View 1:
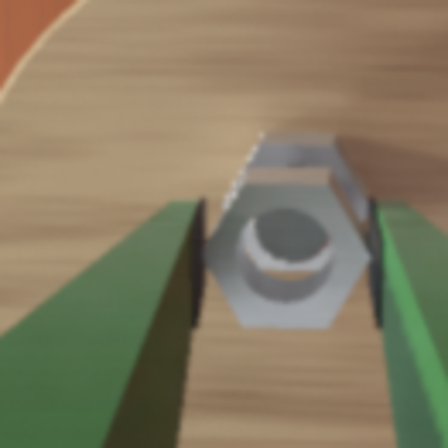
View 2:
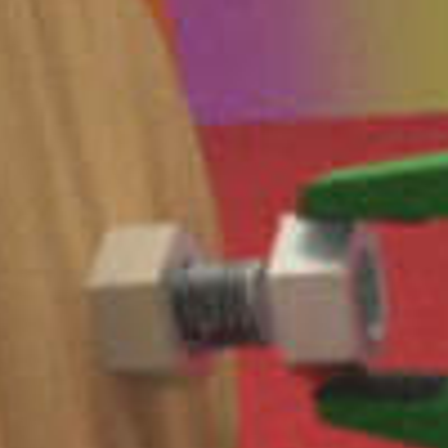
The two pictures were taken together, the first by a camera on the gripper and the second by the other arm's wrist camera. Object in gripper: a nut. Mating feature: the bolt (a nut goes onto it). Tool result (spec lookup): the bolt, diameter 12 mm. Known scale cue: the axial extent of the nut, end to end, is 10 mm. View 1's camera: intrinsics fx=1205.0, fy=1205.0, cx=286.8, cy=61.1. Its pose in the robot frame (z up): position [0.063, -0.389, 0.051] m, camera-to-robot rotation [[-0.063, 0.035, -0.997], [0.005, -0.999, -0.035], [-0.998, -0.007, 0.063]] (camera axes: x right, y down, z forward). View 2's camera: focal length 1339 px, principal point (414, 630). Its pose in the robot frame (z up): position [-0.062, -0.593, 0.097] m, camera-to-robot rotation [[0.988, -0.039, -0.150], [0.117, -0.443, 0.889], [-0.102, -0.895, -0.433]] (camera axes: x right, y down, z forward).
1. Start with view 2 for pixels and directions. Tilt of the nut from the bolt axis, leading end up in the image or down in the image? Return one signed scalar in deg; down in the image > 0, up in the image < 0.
0
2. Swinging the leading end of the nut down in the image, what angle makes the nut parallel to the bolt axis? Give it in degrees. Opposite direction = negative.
0
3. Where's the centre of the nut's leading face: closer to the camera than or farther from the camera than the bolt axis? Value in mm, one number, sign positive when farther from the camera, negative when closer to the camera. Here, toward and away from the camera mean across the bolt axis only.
-0.3
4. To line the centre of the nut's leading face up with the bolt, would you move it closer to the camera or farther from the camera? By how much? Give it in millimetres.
farther, 0.3 mm
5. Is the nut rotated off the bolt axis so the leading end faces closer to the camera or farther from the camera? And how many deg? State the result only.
0°
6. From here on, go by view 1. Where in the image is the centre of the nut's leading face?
(289, 235)
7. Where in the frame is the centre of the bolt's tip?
(291, 225)
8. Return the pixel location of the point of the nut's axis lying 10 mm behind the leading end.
(285, 255)
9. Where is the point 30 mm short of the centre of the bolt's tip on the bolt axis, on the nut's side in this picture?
(276, 292)
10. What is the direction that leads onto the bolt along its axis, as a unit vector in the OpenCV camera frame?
[0.06, -0.12, 0.99]
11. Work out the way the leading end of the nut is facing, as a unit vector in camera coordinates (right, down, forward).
[0.06, -0.12, 0.99]
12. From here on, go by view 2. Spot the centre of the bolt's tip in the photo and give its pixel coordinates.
(266, 303)
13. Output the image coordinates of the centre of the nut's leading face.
(293, 302)
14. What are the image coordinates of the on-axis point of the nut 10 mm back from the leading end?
(366, 297)
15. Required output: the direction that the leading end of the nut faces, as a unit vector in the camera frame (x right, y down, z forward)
[-0.97, 0.00, 0.23]
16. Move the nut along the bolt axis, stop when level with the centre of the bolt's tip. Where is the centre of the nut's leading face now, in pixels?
(266, 303)
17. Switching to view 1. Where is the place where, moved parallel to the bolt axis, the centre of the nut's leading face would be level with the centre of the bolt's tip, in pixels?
(291, 227)
